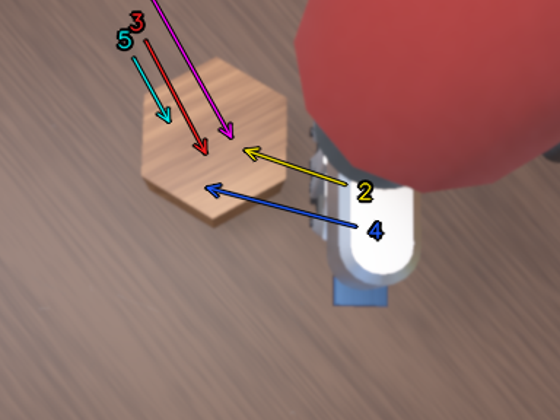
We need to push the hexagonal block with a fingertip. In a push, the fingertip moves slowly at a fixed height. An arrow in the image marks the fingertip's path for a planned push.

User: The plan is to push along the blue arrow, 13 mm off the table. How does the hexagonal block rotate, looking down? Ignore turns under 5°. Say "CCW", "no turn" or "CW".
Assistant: CW
